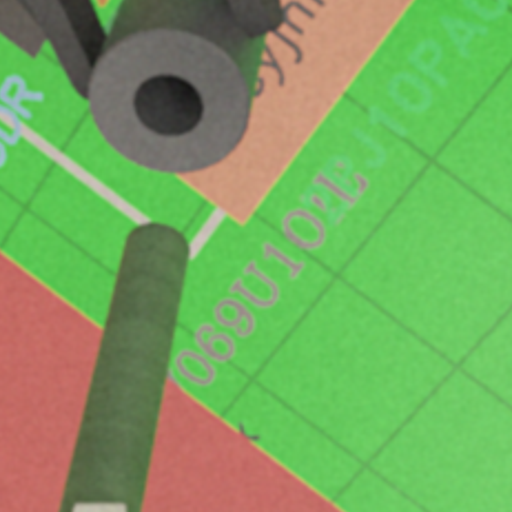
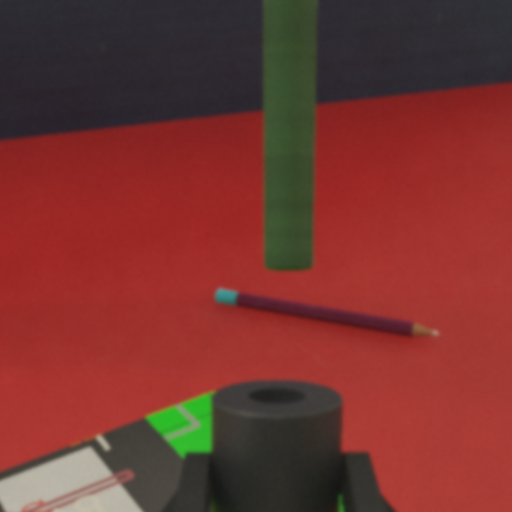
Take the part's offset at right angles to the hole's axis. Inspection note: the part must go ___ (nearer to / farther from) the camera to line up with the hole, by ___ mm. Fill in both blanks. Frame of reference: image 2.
Nearer to, 9 mm
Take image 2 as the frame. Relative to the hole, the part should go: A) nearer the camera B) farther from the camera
A
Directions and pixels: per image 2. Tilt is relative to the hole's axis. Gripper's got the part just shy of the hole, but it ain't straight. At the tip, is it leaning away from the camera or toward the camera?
Toward
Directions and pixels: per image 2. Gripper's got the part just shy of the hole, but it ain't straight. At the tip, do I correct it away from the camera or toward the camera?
Away
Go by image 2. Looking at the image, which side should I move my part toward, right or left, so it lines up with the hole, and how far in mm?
Left, 2 mm
